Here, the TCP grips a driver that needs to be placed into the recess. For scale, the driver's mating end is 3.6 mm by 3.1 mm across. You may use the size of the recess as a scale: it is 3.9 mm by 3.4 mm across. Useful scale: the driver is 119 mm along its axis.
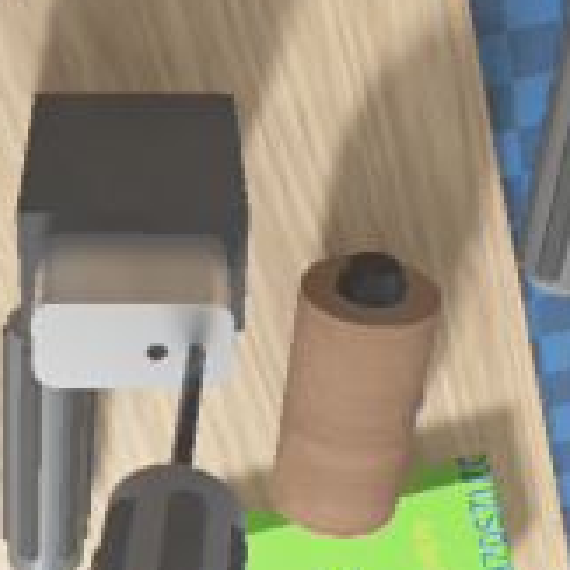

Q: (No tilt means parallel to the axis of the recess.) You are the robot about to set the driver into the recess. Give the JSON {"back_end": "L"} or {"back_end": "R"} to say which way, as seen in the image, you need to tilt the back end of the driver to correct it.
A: {"back_end": "R"}
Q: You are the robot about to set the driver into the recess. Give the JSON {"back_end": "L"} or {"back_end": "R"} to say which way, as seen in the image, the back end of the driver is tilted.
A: {"back_end": "L"}
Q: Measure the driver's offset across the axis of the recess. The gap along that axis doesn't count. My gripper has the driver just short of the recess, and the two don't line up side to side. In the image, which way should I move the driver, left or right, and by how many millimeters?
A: Left, 7 mm
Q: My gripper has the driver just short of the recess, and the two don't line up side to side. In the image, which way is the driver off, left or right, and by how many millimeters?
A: Right, 7 mm
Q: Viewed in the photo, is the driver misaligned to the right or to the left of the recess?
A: Right
